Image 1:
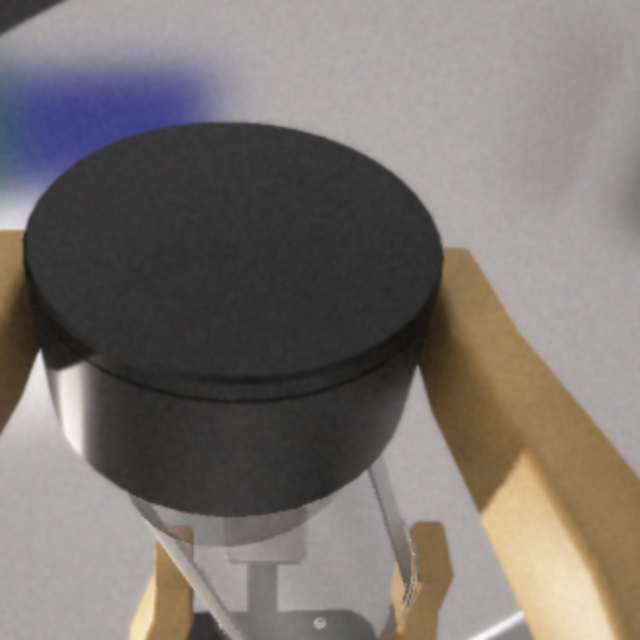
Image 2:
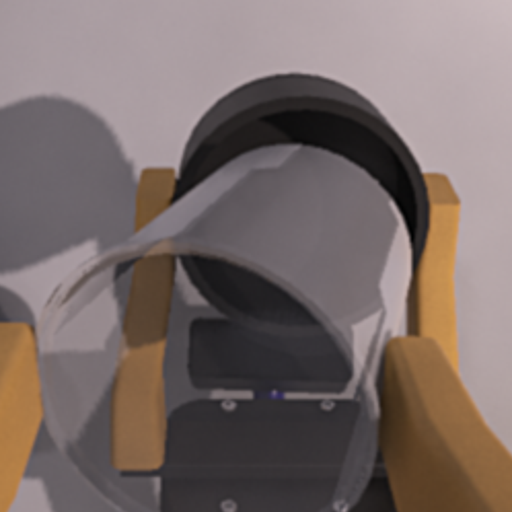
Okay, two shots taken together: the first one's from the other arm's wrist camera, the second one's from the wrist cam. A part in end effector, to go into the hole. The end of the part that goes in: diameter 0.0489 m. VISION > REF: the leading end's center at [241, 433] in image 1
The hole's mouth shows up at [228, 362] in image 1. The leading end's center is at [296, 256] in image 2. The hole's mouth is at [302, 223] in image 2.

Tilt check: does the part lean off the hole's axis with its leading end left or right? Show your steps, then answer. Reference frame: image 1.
Leading end at [241, 433]
50 mm back along its center line: [300, 555]
If it were straight, that would be at [233, 558]
The difference has a component of 66.7 px right
At about 4.16 px/mm, that's 66.7 / 4.16 = 16.0 mm
Its tail end leans asin(16.0 / 50) = 19° that way, so its leading end points left
Answer: left
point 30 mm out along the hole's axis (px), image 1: [224, 465]
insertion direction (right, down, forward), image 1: [0.04, -0.73, -0.68]
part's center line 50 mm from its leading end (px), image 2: [218, 376]
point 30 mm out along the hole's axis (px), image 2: [315, 277]
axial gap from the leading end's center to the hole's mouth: 19.3 mm
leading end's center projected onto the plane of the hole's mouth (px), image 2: [290, 223]
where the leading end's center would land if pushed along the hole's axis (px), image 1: [245, 363]

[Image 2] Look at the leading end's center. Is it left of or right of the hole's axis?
left

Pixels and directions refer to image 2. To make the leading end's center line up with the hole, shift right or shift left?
right
